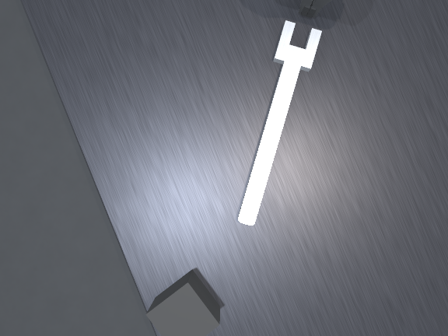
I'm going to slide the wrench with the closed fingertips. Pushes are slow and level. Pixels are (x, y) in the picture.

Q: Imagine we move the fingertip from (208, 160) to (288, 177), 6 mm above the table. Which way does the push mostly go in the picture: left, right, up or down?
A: right

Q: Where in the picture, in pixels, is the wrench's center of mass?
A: (276, 116)

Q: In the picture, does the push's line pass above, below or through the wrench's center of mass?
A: Below it

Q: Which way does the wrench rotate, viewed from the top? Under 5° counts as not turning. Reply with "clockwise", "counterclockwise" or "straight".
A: counterclockwise
